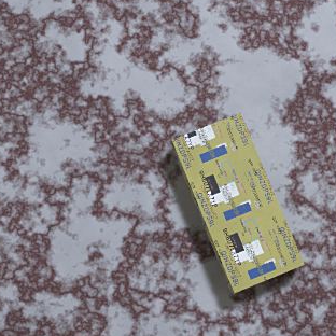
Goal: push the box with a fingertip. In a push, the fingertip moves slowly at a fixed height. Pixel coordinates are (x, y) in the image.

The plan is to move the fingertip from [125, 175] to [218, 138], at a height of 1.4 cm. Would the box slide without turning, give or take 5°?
No

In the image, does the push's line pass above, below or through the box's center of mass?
Above it

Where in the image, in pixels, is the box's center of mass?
[236, 204]

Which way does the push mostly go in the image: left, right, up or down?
right
